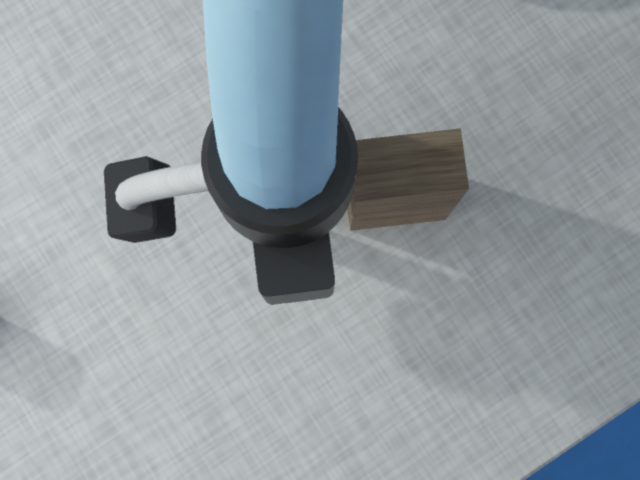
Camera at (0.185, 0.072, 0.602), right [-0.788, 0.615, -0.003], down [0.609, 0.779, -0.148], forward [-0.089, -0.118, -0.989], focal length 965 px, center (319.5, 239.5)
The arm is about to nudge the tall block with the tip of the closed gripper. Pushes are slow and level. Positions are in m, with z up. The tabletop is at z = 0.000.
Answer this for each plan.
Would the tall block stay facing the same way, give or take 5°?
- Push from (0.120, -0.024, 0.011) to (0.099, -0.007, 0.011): Yes
